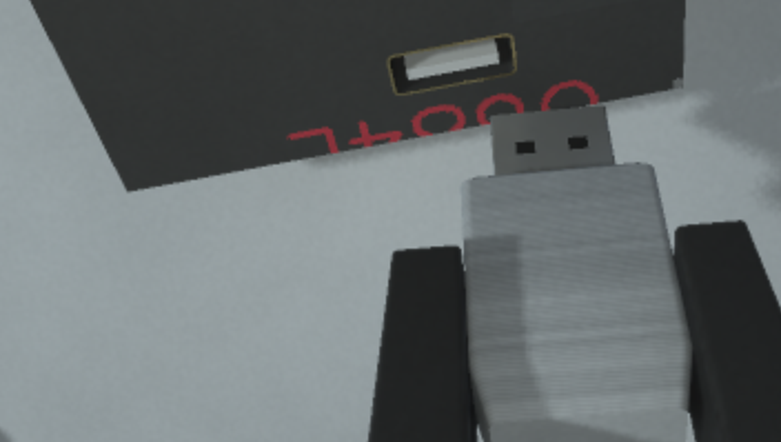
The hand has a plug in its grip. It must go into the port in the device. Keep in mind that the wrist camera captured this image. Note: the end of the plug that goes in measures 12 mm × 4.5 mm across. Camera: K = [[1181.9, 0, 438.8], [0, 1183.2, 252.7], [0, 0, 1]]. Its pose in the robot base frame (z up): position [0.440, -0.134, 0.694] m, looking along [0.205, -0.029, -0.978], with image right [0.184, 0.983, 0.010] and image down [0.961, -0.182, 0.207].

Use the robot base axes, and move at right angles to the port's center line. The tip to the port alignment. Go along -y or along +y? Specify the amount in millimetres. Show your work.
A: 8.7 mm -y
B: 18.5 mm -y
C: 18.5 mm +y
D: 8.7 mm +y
Move right ≈ -8.2 mm, along [-0.05, 1.00, 0.04]
Move farther from the camera ≈ -7.8 mm, along [0.79, 0.07, -0.61]
y: -8.2 × 1.0 + -7.8 × 0.07 = -8.7 mm
Answer: A
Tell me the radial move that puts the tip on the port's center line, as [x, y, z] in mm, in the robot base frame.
[-5.7, -8.7, 4.4]
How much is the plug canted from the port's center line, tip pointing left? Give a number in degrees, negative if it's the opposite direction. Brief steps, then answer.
Tip at (547, 125)
30 mm back along its center line: (576, 348)
If it were straight, that would be at (608, 357)
The difference has a component of 30.2 px left
At about 11.42 px/mm, that's 30.2 / 11.42 = 2.6 mm
Its back end leans asin(2.6 / 30) = 5° that way, so its tip points right
Answer: -5
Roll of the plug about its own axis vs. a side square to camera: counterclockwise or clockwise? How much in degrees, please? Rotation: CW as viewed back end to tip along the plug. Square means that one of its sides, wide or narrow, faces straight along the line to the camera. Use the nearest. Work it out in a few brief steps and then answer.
Across its tip, its midline runs from (490, 130) to (605, 120)
Square to the camera, that would run from (491, 133) to (605, 117)
So it's rolled about 3° clockwise
Answer: 3° clockwise
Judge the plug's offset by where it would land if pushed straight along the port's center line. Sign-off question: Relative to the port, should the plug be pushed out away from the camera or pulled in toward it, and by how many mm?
In toward the camera, 7.8 mm
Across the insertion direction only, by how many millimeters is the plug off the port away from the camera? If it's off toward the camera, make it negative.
+7.8 mm
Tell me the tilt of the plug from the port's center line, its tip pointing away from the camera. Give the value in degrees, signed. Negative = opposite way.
+4
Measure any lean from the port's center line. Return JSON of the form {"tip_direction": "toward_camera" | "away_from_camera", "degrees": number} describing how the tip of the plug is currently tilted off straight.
{"tip_direction": "away_from_camera", "degrees": 4}
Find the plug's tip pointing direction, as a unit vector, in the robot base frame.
[-0.56, 0.09, -0.82]
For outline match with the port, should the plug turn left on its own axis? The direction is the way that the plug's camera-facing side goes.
yes
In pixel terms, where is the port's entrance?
(452, 65)
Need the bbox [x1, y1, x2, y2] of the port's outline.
[388, 34, 514, 94]
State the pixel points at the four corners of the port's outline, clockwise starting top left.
(388, 58), (510, 34), (514, 71), (396, 94)
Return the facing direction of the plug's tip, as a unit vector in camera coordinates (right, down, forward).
[-0.02, -0.72, 0.69]
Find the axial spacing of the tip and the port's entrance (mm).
3.9
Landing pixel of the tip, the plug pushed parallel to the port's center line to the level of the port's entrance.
(541, 100)
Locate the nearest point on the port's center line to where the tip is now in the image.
(457, 90)
